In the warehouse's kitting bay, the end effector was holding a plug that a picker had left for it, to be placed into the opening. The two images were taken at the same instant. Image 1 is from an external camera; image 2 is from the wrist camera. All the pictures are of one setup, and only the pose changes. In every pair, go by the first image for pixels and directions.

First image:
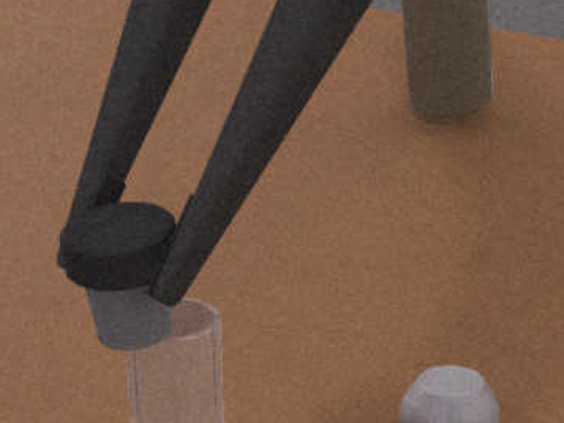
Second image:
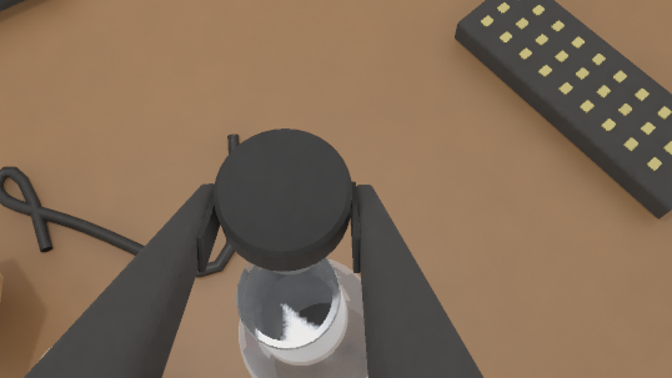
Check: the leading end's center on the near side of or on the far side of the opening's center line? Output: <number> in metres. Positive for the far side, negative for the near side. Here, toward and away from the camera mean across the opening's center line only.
-0.0086
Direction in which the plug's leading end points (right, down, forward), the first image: [0.13, 0.83, 0.55]
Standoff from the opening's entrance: 0.0010 m

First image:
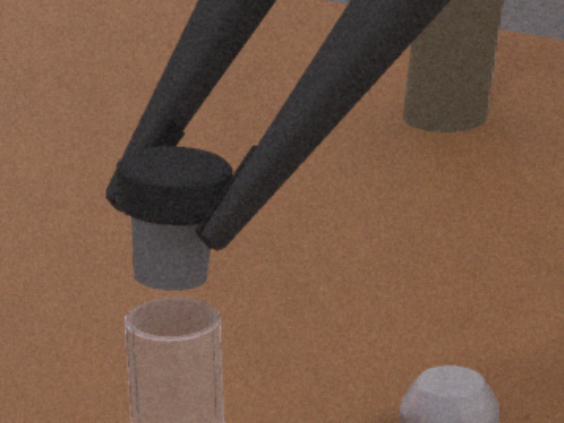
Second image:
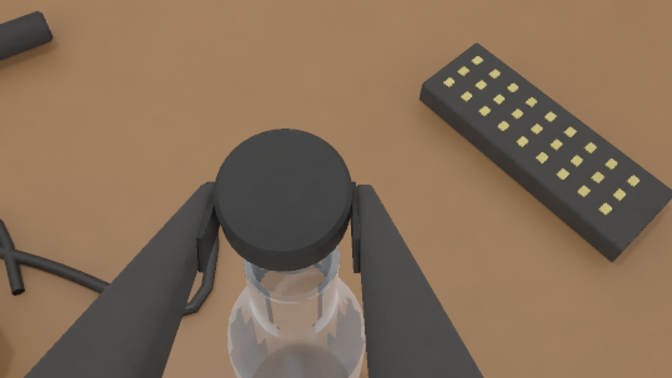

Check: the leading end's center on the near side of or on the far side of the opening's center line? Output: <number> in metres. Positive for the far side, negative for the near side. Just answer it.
0.0000
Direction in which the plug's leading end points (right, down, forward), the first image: [-0.04, 0.87, 0.49]
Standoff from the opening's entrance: 0.0110 m

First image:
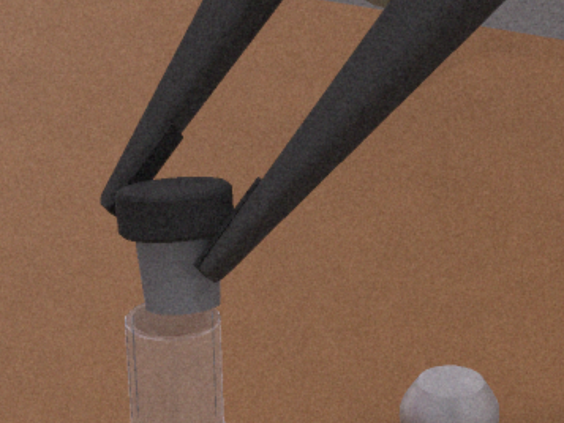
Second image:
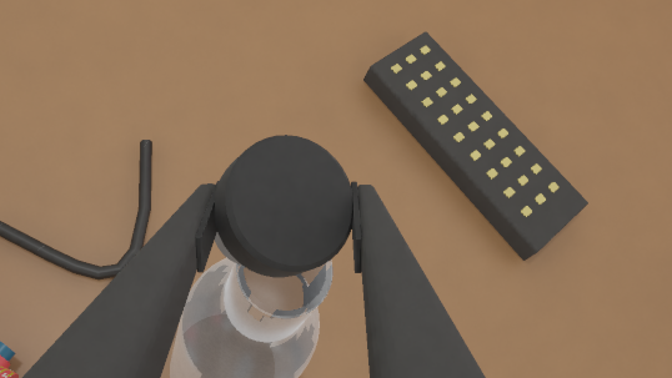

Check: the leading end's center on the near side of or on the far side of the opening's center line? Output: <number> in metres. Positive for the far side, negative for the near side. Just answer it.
-0.0115
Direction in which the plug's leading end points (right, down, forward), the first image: [0.08, 0.94, 0.33]
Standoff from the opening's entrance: 0.0087 m

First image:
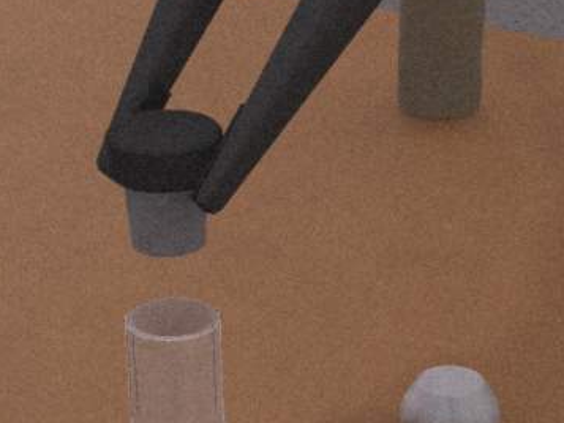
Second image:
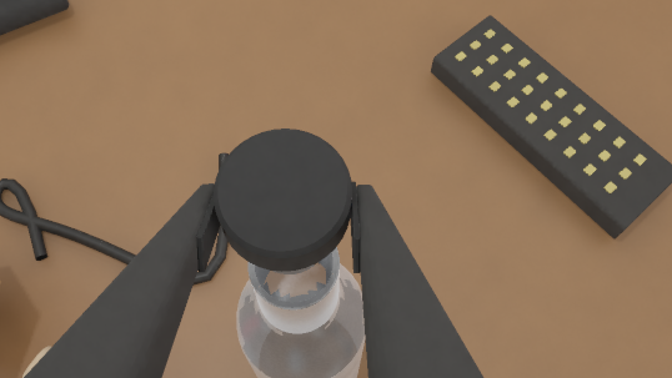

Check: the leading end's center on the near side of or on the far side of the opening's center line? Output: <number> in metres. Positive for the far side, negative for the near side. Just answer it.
0.0000
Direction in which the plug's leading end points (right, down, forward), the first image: [0.04, 0.84, 0.53]
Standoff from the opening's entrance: 0.0200 m

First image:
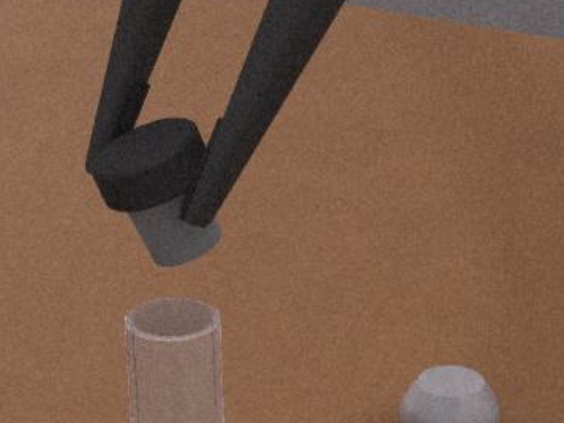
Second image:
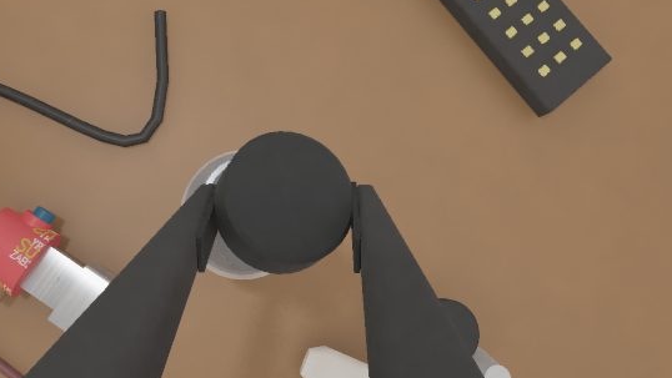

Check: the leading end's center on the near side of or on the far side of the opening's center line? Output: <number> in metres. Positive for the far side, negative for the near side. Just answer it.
0.0067
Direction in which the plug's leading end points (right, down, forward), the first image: [0.38, 0.77, 0.51]
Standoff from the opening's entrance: 0.0155 m
